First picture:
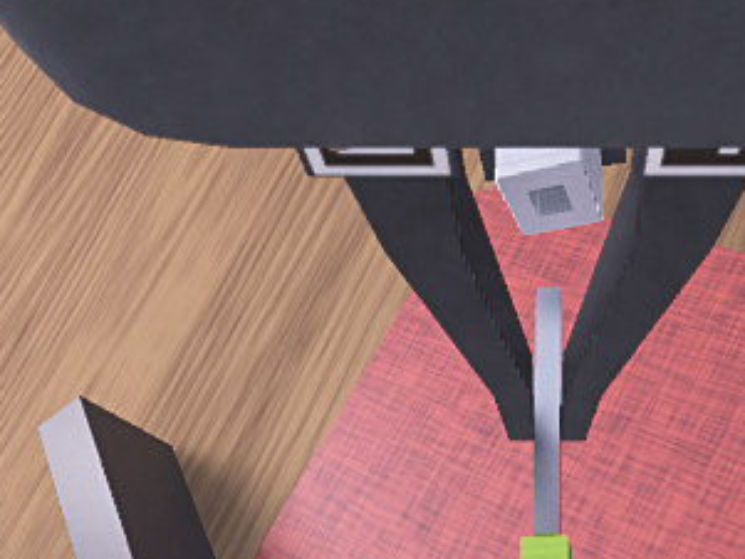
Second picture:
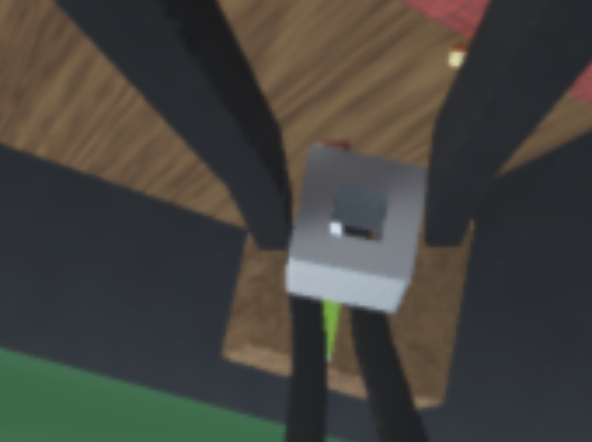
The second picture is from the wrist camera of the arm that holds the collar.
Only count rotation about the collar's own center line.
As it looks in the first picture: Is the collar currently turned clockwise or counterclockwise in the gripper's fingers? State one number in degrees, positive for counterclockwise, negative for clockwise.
11
